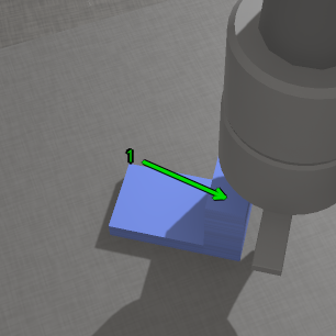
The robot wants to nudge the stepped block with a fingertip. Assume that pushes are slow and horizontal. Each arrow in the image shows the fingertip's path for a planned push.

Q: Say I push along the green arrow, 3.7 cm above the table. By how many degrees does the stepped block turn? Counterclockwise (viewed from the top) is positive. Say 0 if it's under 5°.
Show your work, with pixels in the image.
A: The push goes from (144, 162) to (224, 197).
In the image, it goes mostly right.
The center of mass is at (207, 204). Projected to the push's height, it's at (208, 189).
The push's line passes through the center of mass.
Pushing right, through the center of mass, slides it with almost no turn.
Answer: 0
